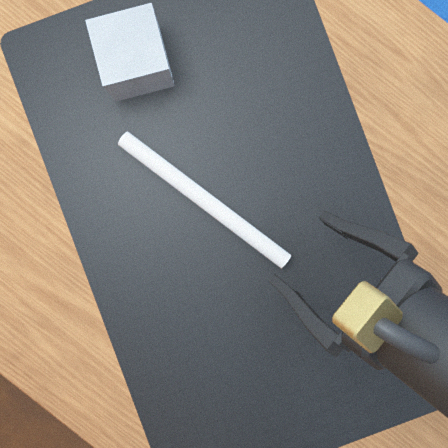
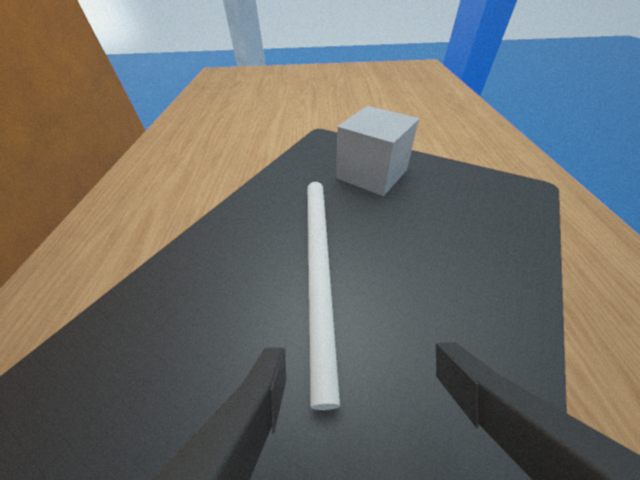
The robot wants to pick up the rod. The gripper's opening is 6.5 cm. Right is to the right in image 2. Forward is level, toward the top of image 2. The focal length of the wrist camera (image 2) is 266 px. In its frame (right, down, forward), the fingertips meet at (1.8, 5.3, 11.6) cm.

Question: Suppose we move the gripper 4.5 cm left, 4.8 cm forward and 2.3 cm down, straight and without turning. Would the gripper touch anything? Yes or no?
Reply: No

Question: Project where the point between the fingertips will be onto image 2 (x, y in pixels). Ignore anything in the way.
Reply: (276, 294)
